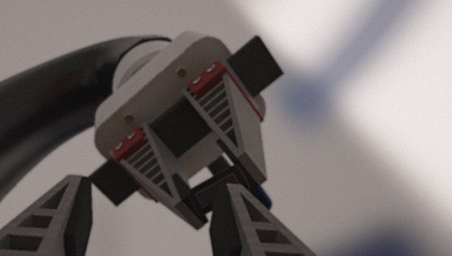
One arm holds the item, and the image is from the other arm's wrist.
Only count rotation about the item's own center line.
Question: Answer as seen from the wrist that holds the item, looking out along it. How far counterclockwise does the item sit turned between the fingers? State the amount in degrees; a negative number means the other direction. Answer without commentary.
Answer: 8
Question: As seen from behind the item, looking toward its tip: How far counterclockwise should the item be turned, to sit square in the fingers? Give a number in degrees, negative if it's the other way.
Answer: -8
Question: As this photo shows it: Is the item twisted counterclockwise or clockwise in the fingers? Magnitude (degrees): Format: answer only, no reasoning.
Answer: clockwise, 8 degrees
